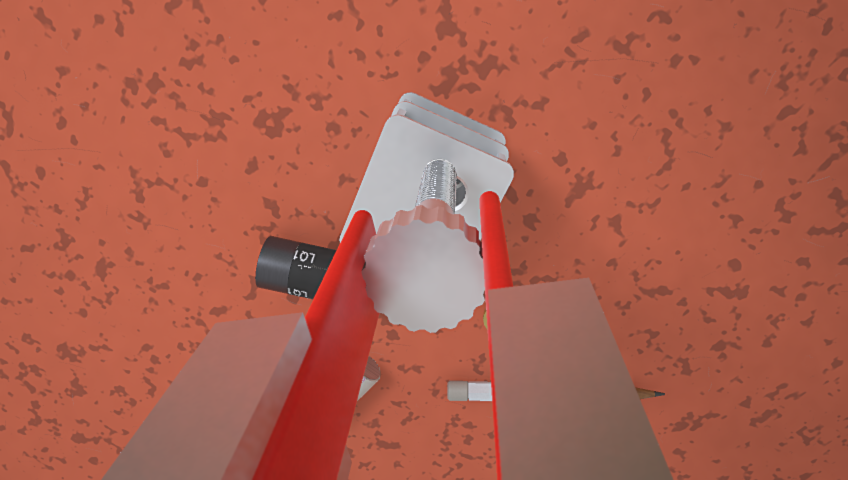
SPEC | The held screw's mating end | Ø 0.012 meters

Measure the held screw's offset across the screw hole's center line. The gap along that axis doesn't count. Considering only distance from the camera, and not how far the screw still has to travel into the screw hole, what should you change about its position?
Move it farther from the camera

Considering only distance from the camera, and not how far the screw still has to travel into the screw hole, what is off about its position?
It is too close to the camera

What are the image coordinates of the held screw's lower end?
(439,174)

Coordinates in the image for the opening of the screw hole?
(448,193)

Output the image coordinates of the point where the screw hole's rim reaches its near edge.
(450,177)

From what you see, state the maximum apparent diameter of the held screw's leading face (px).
33 px

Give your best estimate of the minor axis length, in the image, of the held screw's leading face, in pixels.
31 px

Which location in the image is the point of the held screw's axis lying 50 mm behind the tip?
(431,232)

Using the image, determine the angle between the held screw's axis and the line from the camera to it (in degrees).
18.1°

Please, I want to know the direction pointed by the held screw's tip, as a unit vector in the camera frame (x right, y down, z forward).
[0.07, -0.42, 0.90]

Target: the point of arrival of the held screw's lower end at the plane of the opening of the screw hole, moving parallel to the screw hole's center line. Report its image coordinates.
(441,164)
